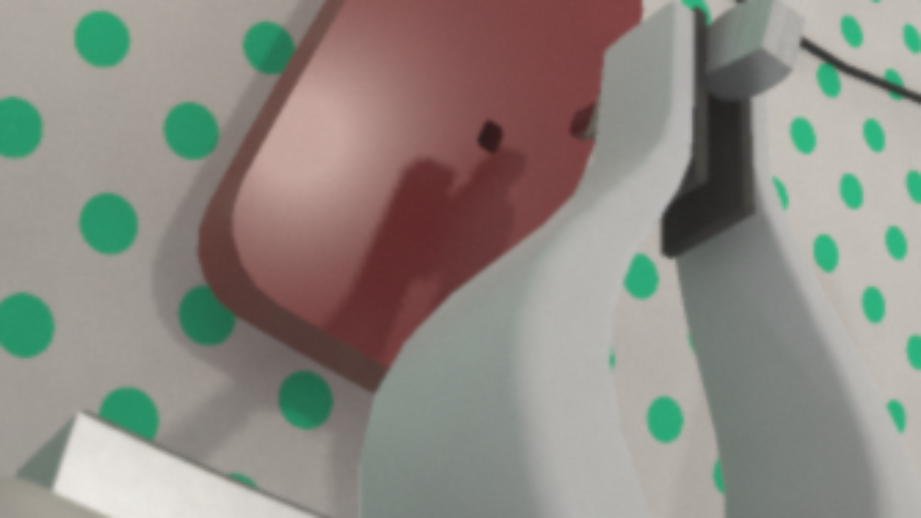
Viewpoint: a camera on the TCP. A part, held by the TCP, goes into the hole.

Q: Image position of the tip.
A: (579, 126)
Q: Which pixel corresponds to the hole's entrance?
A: (490, 136)
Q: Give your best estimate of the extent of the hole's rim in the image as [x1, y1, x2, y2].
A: [477, 120, 503, 153]
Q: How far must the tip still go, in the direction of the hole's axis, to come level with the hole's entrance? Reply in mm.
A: 10.0 mm
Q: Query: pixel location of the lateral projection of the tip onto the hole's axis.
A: (531, 116)
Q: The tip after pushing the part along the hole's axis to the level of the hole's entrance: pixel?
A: (537, 145)
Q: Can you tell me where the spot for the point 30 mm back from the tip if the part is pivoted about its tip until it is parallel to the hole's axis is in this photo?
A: (740, 55)
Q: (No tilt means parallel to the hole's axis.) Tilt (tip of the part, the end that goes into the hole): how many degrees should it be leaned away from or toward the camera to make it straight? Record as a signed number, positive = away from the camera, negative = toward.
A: -3°
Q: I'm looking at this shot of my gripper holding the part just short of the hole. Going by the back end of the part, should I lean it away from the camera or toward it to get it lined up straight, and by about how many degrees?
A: Away from the camera, 3°
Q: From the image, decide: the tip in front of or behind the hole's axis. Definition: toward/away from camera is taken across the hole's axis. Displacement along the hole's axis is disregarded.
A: Behind
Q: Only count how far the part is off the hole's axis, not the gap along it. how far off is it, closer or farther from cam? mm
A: farther, 6.5 mm
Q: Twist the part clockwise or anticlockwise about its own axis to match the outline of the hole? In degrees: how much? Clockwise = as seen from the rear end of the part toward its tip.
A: Unclear from this view: somewhere between 17 degrees clockwise and 11 degrees anticlockwise. A closer look or another angle would help.
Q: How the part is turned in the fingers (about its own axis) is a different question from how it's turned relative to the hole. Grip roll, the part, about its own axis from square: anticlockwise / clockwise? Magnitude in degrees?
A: Can't tell exactly from this view: somewhere between 23 degrees clockwise and 5 degrees anticlockwise. A closer look or another angle would help.
